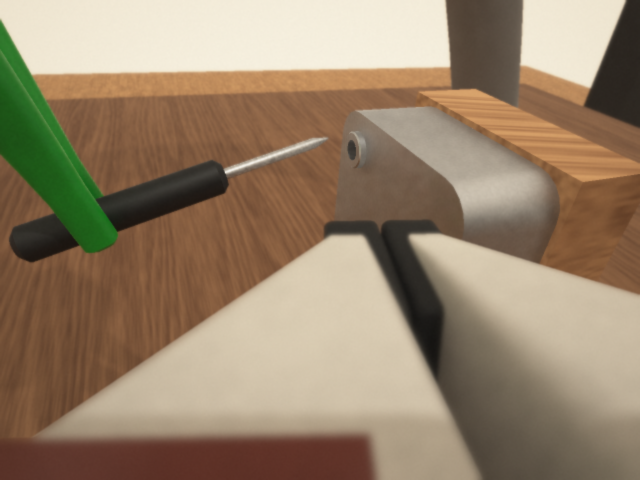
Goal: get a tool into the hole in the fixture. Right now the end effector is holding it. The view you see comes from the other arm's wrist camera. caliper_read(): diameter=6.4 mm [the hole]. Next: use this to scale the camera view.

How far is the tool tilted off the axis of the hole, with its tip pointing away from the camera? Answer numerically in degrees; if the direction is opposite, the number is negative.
-3

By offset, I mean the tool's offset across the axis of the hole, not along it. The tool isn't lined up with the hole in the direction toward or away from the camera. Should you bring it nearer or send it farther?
Nearer

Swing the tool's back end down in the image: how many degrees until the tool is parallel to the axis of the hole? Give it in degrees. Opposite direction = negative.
-14

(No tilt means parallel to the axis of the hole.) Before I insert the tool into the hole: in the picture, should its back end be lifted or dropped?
Lifted

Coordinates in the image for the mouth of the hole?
[351, 150]

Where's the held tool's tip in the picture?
[328, 138]

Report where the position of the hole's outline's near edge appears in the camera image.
[356, 150]

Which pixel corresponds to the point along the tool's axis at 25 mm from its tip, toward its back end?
[256, 163]

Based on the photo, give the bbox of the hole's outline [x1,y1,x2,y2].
[347, 139, 356, 160]

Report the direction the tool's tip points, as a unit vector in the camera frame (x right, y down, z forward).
[0.90, -0.37, 0.23]

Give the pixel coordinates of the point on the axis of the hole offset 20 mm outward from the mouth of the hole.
[290, 155]

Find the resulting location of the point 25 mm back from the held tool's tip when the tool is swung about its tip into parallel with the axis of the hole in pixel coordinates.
[253, 144]

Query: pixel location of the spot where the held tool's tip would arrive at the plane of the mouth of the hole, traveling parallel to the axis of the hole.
[339, 137]
